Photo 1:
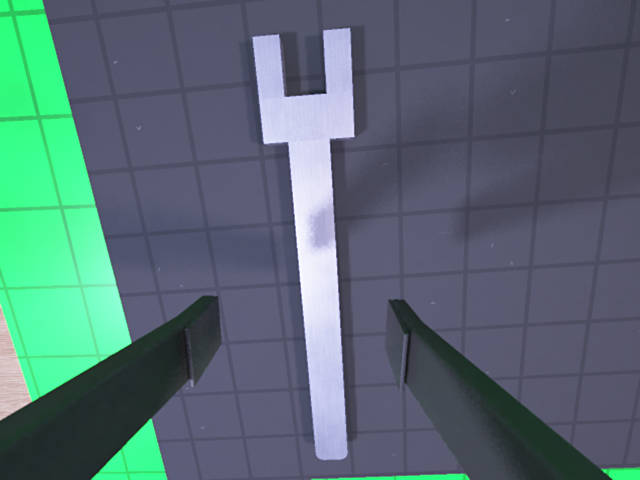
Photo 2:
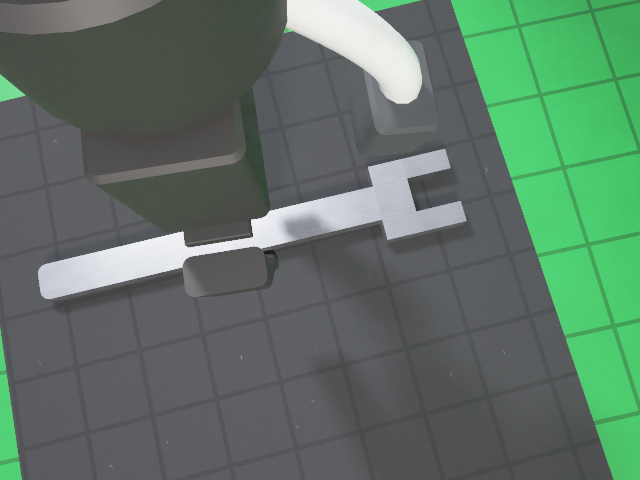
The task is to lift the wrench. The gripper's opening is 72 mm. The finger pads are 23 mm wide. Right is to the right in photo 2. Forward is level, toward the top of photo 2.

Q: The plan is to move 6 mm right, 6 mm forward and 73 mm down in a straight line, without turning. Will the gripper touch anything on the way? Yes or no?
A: No
